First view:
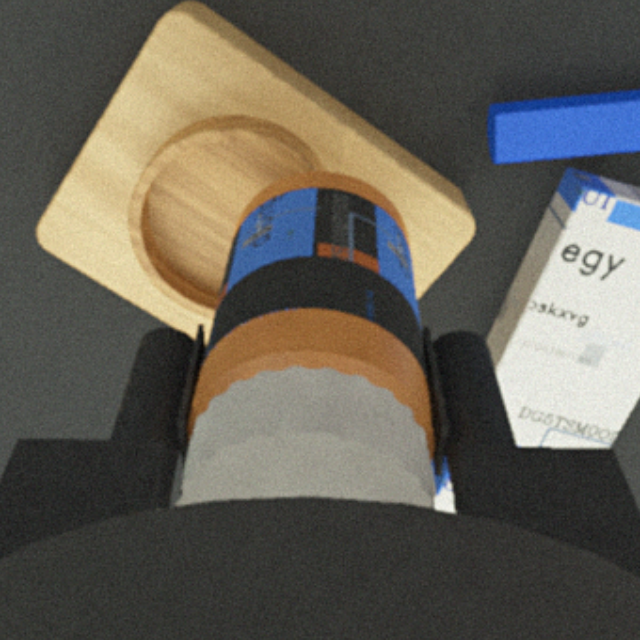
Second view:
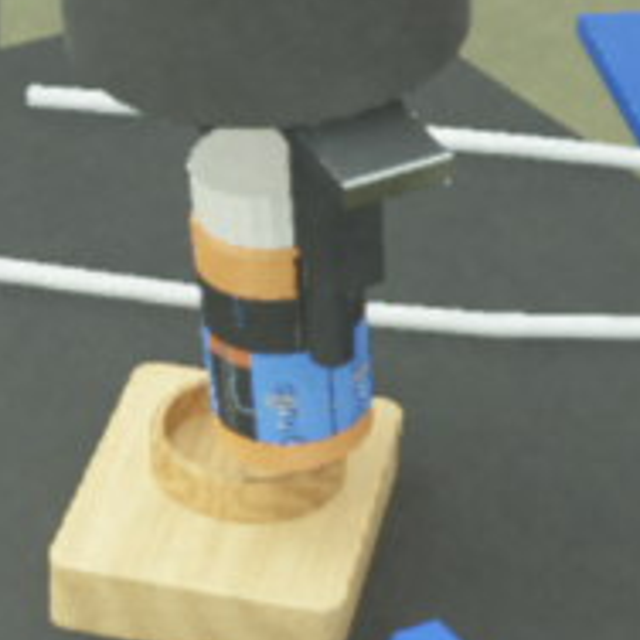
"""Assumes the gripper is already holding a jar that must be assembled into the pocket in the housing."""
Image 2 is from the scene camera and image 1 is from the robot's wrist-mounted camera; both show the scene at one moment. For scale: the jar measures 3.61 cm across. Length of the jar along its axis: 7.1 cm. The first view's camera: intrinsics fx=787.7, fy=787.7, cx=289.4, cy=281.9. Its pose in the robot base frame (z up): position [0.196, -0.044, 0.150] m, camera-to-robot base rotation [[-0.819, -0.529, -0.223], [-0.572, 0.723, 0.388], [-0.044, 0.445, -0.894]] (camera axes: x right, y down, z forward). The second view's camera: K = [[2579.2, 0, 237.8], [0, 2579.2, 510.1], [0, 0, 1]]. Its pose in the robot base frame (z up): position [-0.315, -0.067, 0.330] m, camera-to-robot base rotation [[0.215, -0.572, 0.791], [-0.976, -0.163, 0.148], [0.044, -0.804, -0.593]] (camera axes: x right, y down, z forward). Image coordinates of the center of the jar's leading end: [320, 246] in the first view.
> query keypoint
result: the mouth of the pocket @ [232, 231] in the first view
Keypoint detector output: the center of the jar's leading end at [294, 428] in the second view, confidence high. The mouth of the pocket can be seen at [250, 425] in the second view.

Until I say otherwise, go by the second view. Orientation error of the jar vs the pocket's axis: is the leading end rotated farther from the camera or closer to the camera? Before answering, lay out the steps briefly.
If it were straight, the jar would be seen about 56° from end-on
It's seen about 54° from end-on
Its rear end leans 56 - 54 = 2° closer to the camera, so its leading end points farther from the camera
Answer: farther
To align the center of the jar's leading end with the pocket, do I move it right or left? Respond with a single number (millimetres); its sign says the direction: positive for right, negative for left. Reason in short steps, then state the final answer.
Leading end at [294, 428], pocket at [250, 425]
Gap along the axis ≈ 11.8 mm
Pushed straight in, it lands at [291, 470]
Its miss has a component of 44.2 px right
Scale that way ≈ 4.33 px/mm
Offset = 44.2 / 4.33 = 10.2 mm
Answer: -10.2
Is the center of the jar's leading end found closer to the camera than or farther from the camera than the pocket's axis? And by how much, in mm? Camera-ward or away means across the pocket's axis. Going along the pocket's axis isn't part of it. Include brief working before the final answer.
The second view: leading end at [294, 428], pocket at [250, 425]
The first view: leading end at [320, 246], pocket at [232, 231]
Let g be the gap along the axis, d the offset away from the second view's camera, and s the offset to the right in the second view
s ≈ 10.2 mm
In the second view it looks 0.1 mm out along the axis: 0.82 g + 0.57 d - 0.01 s = 0.1
In the first view it looks 18.4 mm across the axis (right is positive): -0.99 d + 0.15 s = 18.4
Solving: g = 12.1 mm, d = -17.0 mm
Answer: 17.0 mm closer
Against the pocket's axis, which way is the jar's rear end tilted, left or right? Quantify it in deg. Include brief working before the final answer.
Leading end at [294, 428]
50 mm back along its center line: [278, 240]
If it were straight, that would be at [307, 235]
The difference has a component of 29.4 px left
At about 4.68 px/mm, that's 29.4 / 4.68 = 6.3 mm
Its rear end leans asin(6.3 / 50) = 7° that way, so its leading end points right
Answer: 7° left
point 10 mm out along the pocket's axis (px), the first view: [227, 249]
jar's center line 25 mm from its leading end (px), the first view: [316, 318]
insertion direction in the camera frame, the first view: [0.04, -0.44, 0.89]
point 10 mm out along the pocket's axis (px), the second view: [252, 390]
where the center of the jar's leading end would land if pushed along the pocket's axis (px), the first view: [321, 224]
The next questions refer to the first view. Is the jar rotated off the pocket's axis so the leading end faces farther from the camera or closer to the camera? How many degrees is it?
8° closer
